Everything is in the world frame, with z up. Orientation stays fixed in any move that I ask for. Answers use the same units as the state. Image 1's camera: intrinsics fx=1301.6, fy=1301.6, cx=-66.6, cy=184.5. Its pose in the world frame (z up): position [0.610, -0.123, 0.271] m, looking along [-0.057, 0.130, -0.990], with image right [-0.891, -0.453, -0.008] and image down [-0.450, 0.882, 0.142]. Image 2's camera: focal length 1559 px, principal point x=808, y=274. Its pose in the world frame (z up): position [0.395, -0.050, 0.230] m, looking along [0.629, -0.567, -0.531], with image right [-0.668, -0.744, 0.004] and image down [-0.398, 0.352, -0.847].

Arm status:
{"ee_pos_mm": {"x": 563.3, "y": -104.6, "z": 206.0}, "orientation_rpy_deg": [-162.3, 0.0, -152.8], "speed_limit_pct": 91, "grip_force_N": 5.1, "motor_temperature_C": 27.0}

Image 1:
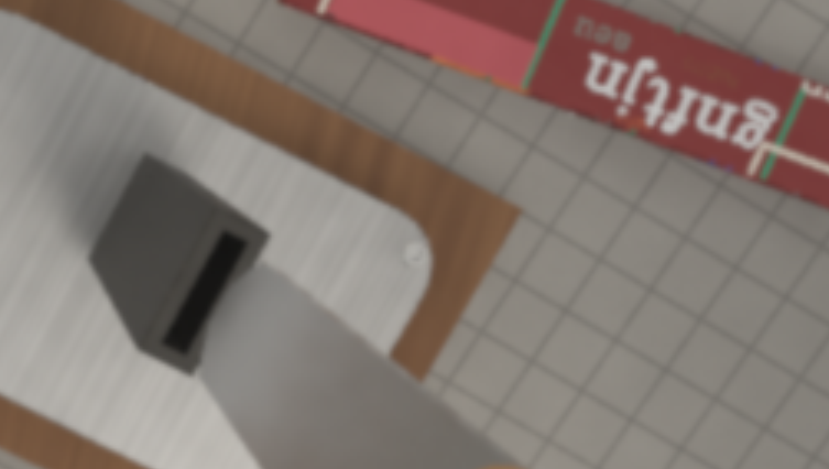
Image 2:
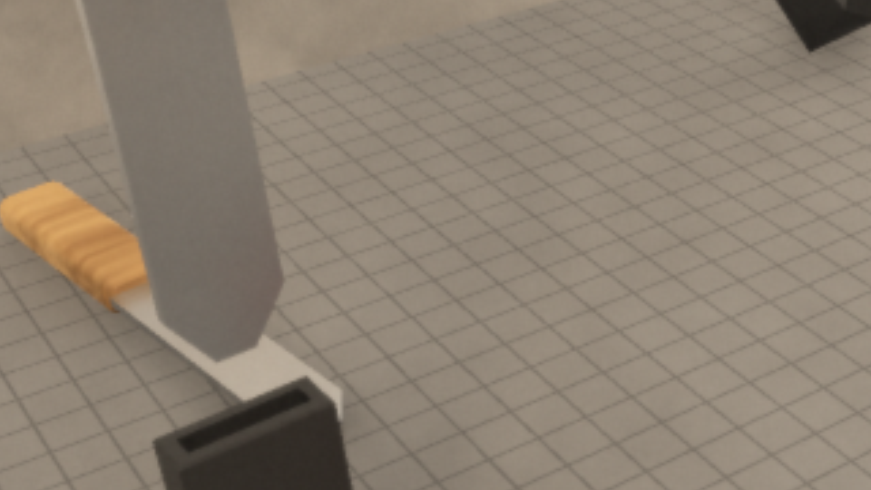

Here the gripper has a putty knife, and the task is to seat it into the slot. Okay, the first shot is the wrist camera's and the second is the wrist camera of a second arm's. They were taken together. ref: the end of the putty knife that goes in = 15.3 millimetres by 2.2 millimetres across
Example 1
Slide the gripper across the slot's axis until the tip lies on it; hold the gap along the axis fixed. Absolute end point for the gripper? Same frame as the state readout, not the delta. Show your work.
Now at {"x": 563.3, "y": -104.6, "z": 206.0}
Move by {"x": 0.0, "y": 0.7, "z": 0.0}
x: 563.3 + 0.0 = 563.3
y: -104.6 + 0.7 = -103.9
z: 206.0 + 0.0 = 206.0
Final answer: {"x": 563.3, "y": -103.9, "z": 206.0}
